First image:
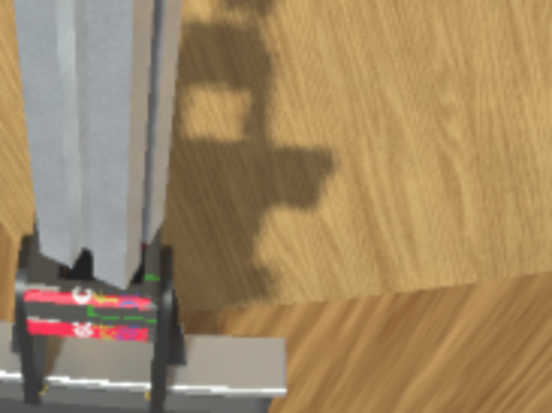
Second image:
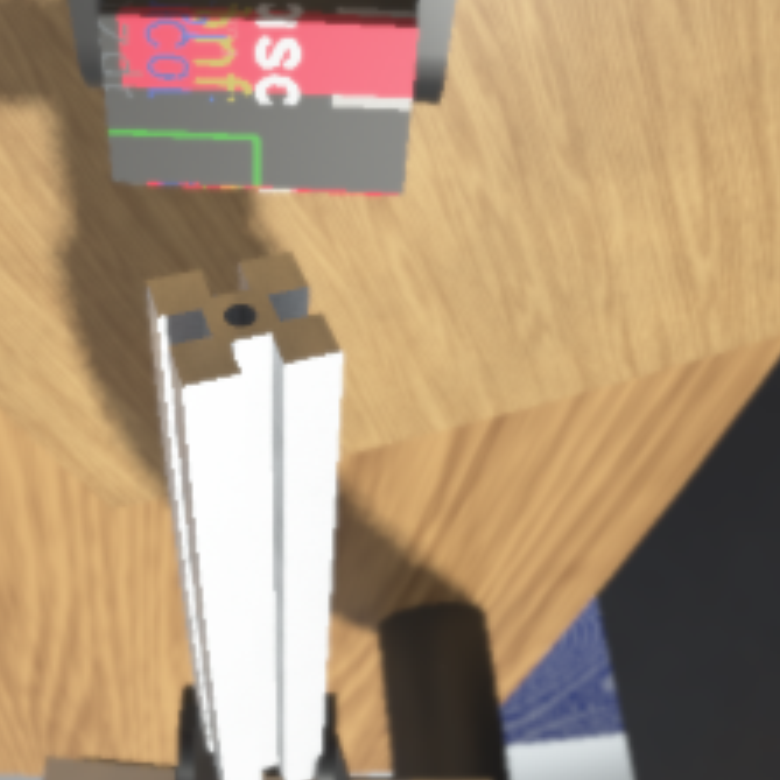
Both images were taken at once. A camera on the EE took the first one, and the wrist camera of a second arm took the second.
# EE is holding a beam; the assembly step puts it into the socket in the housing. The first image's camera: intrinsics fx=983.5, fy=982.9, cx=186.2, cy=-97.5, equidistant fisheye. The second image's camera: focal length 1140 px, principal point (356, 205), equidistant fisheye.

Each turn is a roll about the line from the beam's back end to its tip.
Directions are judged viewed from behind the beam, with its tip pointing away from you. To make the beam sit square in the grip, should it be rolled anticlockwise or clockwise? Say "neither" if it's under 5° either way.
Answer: anticlockwise

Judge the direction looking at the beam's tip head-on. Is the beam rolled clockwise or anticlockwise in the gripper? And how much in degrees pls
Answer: 22° anticlockwise

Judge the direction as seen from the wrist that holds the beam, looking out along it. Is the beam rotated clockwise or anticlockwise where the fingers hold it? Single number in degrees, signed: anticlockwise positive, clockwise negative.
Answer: -22
